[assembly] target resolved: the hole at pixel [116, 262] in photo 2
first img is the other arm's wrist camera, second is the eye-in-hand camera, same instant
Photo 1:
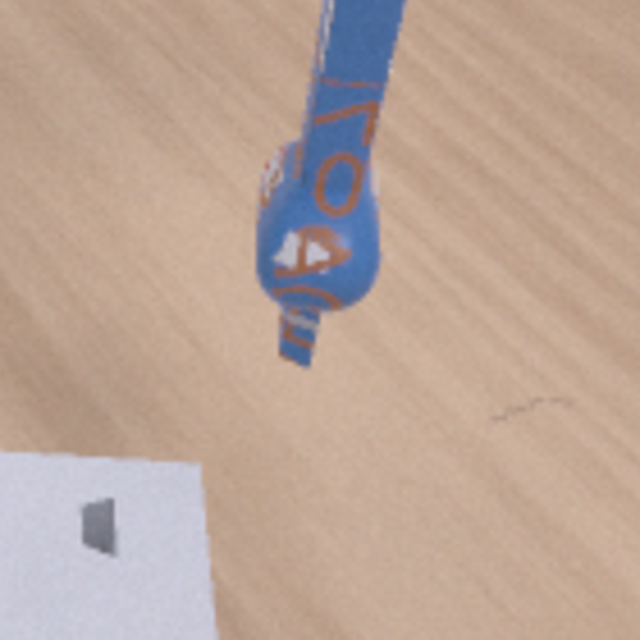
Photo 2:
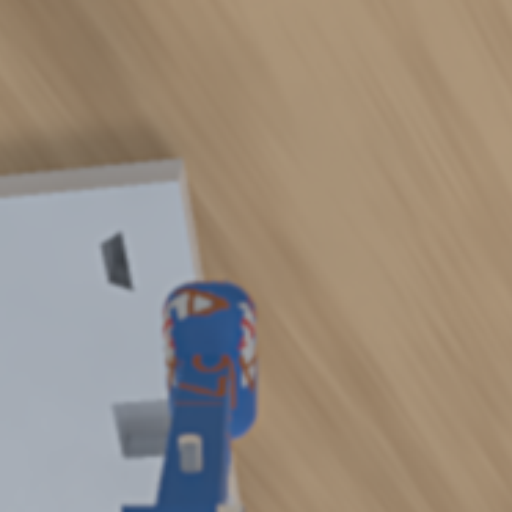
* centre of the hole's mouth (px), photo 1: [98, 525]
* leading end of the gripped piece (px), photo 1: [293, 342]
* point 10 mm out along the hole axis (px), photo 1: [109, 446]
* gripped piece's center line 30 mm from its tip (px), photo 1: [353, 48]
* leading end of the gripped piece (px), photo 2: [217, 308]
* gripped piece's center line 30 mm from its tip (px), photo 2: [201, 449]
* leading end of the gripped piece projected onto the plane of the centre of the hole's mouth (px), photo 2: [225, 232]
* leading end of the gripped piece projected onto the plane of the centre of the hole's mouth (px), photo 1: [258, 517]
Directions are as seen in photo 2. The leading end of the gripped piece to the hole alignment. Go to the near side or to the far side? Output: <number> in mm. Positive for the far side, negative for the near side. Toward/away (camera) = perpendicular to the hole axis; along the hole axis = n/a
7.9
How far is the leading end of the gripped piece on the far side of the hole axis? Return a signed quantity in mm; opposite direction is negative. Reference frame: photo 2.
-7.9
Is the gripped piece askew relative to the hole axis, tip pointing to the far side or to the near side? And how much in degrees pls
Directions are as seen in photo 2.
0°
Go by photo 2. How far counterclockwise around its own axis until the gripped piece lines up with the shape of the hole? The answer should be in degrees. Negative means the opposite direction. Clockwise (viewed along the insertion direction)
6
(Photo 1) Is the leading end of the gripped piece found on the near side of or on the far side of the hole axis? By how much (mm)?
far side, 5.4 mm
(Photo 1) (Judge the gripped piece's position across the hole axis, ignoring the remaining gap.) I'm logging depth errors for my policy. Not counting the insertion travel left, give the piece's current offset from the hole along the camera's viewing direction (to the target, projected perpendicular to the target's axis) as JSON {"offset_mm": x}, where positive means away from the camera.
{"offset_mm": 5.4}
